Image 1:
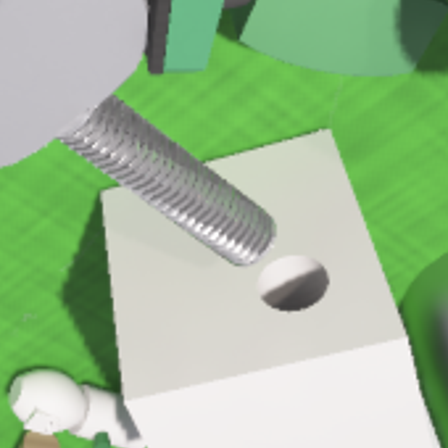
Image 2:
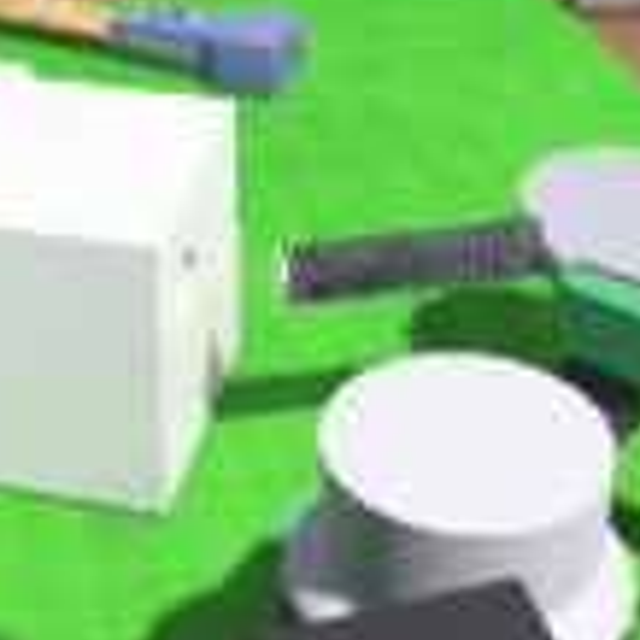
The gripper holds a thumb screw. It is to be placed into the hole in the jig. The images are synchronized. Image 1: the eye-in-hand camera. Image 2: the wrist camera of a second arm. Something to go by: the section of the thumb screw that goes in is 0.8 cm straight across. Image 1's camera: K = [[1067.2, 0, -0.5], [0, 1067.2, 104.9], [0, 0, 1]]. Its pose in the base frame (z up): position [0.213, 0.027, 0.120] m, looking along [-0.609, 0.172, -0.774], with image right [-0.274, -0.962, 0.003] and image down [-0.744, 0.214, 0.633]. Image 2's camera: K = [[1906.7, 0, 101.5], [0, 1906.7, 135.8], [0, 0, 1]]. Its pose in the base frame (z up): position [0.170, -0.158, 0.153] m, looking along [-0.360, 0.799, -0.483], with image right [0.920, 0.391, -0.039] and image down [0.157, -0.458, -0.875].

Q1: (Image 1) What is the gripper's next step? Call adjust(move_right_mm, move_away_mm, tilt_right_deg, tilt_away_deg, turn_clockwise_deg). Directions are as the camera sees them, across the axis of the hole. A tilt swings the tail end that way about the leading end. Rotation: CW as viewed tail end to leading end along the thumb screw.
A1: adjust(3.1, 0.5, 26, 0, 0)
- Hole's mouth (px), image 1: [292, 282]
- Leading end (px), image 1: [252, 240]
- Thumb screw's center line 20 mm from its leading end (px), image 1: [145, 160]
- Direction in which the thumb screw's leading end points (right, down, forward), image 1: [0.73, 0.52, 0.45]
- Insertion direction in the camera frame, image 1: [0.36, 0.72, 0.59]
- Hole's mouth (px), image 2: [186, 284]
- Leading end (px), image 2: [278, 277]
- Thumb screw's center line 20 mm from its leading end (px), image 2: [442, 257]
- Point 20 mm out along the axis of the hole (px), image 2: [352, 307]
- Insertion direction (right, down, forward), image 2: [-0.95, -0.12, 0.29]
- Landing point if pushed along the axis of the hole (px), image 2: [192, 266]
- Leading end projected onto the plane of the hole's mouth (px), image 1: [269, 292]
